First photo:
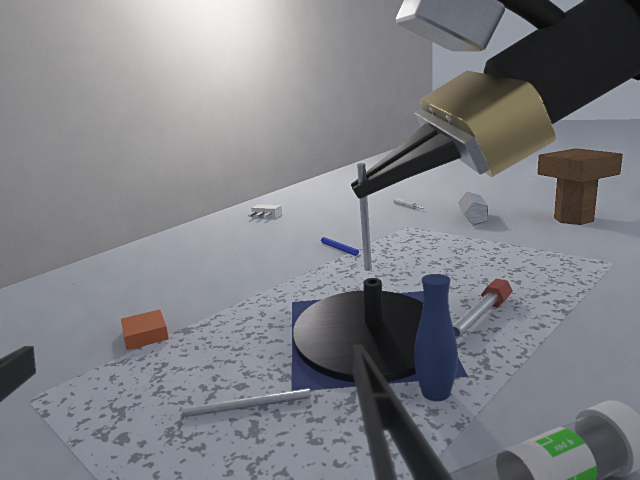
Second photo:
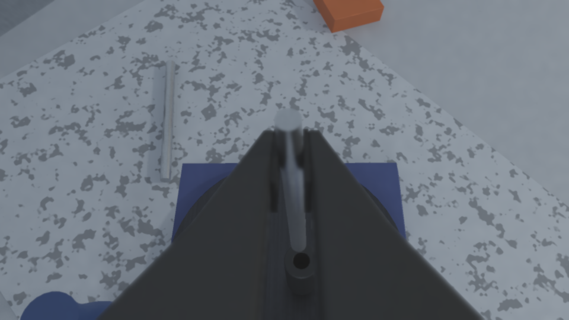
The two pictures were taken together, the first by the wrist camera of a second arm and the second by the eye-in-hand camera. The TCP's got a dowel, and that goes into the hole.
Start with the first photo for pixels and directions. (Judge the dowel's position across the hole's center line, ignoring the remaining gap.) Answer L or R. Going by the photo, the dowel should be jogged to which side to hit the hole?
R

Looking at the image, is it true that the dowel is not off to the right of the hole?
Yes

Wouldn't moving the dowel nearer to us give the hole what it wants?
No

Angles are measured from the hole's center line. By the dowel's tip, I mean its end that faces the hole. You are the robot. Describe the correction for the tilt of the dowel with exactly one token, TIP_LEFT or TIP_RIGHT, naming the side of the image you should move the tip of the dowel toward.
TIP_LEFT

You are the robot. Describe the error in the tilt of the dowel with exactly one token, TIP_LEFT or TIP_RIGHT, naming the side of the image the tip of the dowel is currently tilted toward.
TIP_RIGHT

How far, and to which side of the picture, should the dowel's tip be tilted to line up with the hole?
1.7° to the left
